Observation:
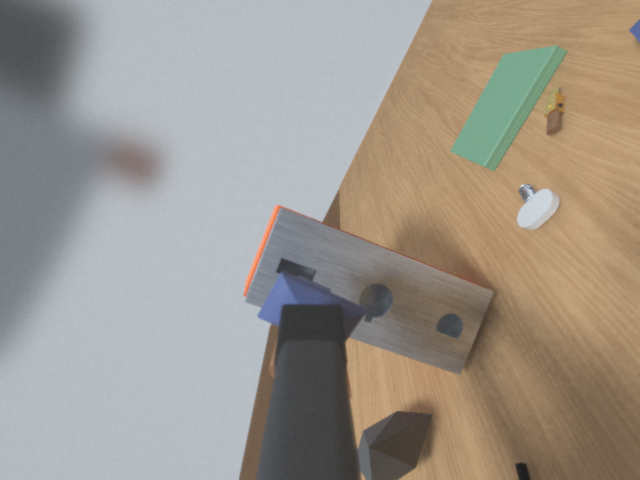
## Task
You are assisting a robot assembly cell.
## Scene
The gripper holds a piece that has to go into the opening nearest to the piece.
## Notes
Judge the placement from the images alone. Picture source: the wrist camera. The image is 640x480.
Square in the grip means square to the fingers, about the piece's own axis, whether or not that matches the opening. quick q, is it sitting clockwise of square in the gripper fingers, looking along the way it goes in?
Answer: yes

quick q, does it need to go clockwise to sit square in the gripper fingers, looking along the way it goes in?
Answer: no

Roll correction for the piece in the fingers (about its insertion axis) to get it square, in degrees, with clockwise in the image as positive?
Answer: -26°

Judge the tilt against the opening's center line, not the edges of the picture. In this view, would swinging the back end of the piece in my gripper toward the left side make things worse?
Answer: Yes

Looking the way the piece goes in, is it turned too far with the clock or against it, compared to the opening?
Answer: With it

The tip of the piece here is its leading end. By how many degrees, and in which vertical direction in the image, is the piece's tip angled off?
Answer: 20° up

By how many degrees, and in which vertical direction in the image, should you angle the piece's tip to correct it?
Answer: 20° down

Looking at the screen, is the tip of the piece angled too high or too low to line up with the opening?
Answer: Too high

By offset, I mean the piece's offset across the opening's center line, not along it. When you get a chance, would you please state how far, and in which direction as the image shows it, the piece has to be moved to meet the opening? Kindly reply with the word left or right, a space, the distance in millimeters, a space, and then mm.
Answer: left 5.0 mm

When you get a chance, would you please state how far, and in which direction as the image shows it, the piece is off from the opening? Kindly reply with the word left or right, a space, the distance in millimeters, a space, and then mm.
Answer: right 5.0 mm

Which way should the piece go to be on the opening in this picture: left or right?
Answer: left

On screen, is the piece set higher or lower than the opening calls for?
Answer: lower

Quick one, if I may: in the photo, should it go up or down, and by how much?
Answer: Up, 2.5 mm

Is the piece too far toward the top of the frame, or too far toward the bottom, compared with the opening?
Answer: Too far toward the bottom
